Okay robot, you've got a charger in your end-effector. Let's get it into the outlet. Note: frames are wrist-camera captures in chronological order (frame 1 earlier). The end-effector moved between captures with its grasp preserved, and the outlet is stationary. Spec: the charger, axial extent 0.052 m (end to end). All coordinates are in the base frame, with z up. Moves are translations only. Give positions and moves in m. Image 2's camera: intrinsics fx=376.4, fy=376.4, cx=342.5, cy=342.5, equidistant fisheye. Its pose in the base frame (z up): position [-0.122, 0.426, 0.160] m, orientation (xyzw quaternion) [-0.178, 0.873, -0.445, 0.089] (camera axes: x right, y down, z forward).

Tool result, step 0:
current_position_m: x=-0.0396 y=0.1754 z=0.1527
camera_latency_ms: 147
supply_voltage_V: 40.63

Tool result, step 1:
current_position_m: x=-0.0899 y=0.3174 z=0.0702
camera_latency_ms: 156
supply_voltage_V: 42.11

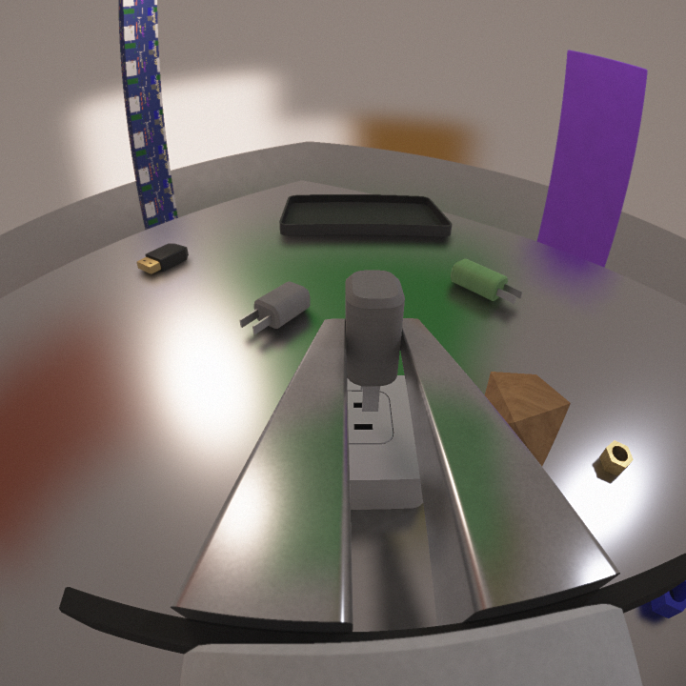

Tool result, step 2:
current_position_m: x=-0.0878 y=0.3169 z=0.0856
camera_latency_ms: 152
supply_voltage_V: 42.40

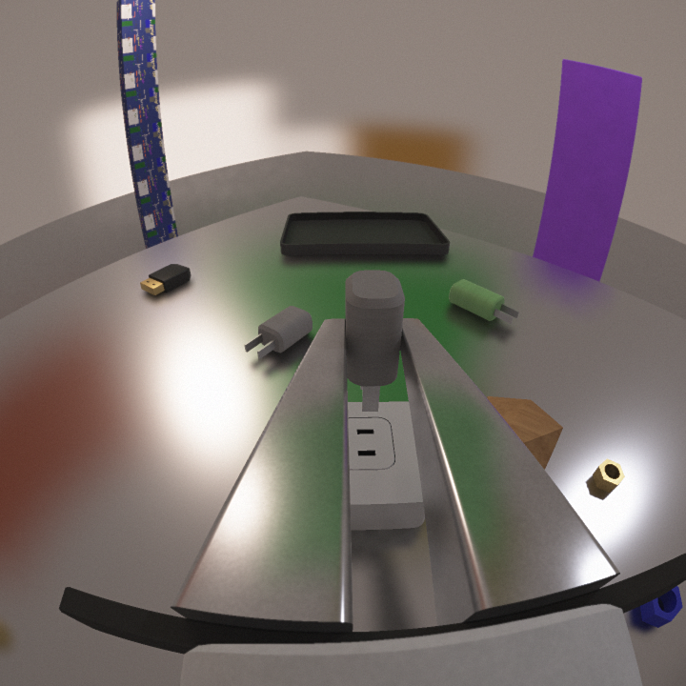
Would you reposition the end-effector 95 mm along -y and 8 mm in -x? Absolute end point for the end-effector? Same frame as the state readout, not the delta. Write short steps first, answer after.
Now at x=-0.0878 y=0.3169 z=0.0856
Move by x=-0.0080 y=-0.0950 z=0.0000
x: -0.0878 - 0.0080 = -0.0958
y: 0.3169 - 0.0950 = 0.2219
z: 0.0856 + 0.0000 = 0.0856
Answer: x=-0.0958 y=0.2219 z=0.0856

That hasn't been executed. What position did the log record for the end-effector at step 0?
x=-0.0396 y=0.1754 z=0.1527

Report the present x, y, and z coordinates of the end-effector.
x=-0.0878 y=0.3169 z=0.0856

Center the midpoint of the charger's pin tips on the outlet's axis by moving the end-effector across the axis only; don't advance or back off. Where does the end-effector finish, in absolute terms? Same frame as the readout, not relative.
x=-0.0878 y=0.3170 z=0.0856
